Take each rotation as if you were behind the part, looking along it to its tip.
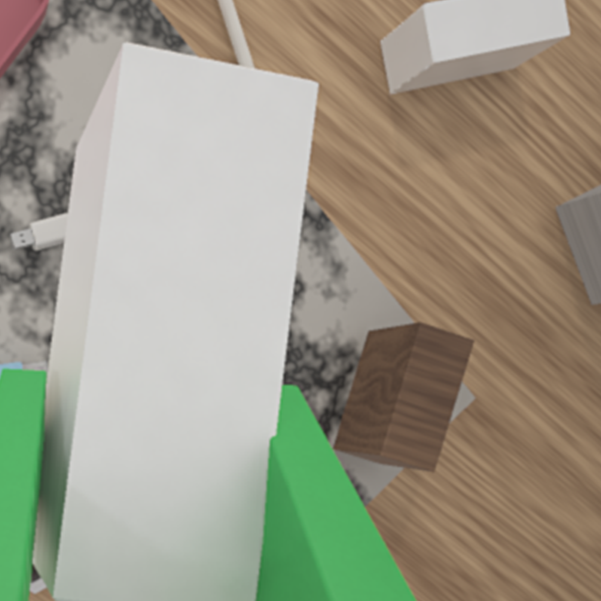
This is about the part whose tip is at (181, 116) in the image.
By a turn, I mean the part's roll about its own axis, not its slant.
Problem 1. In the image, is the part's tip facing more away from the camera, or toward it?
Away
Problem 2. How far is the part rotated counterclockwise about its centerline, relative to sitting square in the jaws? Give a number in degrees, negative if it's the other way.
-11
